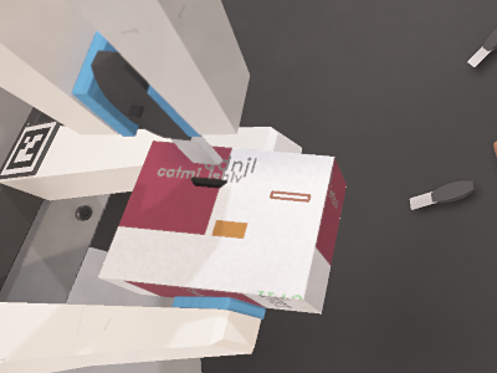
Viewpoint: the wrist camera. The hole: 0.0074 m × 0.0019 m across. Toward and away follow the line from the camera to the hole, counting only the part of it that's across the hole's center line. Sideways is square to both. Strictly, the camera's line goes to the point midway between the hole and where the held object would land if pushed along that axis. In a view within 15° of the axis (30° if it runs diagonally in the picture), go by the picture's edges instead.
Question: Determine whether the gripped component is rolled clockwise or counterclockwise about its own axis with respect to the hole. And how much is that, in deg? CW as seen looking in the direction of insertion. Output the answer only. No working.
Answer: clockwise, 1°

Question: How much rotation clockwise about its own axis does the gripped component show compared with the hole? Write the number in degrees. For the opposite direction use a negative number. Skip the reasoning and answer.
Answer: 1

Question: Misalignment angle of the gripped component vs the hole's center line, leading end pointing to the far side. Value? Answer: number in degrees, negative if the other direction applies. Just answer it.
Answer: 0

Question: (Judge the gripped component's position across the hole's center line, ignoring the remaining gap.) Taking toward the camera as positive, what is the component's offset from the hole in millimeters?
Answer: -1 mm

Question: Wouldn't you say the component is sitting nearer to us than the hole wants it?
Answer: No
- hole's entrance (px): x=208, y=182
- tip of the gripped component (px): x=206, y=161
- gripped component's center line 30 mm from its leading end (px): x=130, y=80
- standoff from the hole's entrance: 4 mm
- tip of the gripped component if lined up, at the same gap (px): x=200, y=174
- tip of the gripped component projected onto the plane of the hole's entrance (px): x=214, y=169
